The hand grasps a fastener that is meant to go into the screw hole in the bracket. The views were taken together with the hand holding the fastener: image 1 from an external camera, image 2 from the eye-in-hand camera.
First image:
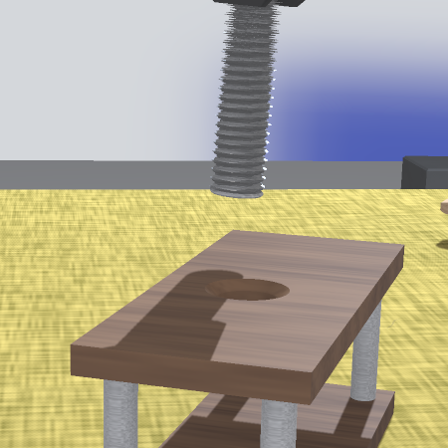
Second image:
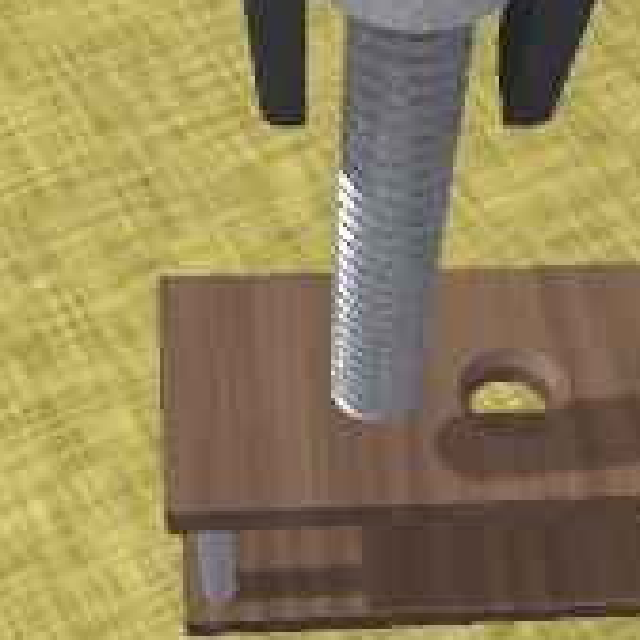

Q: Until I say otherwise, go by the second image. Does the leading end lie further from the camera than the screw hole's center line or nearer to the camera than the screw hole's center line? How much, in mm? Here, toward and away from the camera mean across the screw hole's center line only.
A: 13.5 mm nearer

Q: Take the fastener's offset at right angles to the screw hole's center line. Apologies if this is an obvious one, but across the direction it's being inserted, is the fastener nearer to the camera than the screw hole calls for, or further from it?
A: nearer

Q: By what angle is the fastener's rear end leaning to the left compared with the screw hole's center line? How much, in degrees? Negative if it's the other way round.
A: 2

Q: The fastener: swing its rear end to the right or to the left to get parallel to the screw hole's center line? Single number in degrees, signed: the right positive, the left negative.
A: 2

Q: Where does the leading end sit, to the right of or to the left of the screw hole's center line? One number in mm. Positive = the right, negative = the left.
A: -16.1

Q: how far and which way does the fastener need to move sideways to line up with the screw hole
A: 16.1 mm right

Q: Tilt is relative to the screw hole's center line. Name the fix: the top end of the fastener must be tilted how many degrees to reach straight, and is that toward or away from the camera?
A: 3 degrees toward the camera

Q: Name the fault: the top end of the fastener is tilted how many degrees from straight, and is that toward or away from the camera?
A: 3 degrees away from the camera
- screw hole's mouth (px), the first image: (247, 289)
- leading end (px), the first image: (236, 193)
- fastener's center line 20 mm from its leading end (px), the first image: (246, 81)
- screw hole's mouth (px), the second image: (515, 393)
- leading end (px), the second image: (374, 387)
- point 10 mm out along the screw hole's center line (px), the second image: (535, 336)
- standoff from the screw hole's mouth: 12.1 mm
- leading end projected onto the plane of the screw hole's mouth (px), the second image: (364, 452)
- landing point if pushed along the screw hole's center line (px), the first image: (234, 259)

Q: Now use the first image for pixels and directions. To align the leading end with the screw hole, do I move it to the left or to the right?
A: right

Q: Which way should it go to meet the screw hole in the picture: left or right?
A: Right
